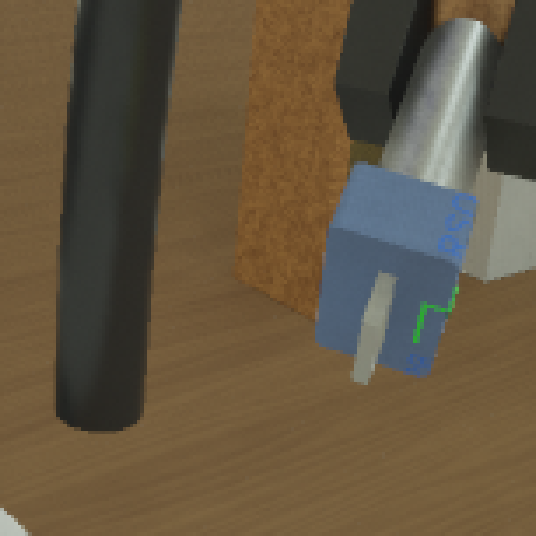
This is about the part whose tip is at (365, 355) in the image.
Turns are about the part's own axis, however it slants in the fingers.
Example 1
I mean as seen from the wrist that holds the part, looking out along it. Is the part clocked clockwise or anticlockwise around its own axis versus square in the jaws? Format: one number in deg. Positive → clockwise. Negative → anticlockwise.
-8
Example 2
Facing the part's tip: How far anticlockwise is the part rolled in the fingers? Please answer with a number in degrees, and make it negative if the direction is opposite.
-8
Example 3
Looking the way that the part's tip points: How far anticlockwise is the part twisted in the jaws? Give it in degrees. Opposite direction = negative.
8
